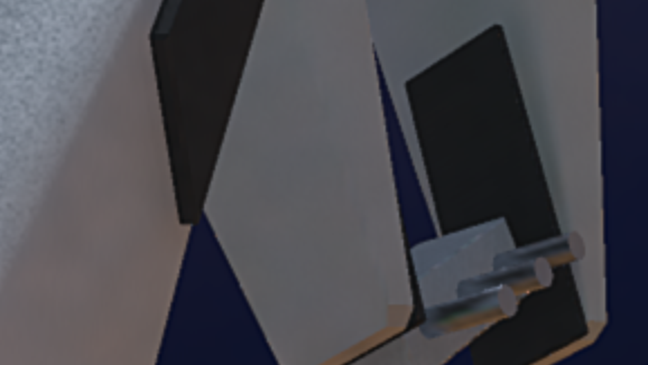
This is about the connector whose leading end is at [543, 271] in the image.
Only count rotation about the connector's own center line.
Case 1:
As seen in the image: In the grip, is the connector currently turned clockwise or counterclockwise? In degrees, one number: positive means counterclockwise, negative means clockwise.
26
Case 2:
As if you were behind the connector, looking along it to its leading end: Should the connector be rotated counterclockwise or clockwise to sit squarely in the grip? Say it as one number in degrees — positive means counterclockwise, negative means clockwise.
26
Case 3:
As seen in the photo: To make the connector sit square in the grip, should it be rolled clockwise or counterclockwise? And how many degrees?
clockwise, 26 deg
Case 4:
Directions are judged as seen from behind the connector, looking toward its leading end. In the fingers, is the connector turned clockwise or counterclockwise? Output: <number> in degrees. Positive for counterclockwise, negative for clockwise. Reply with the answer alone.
-26
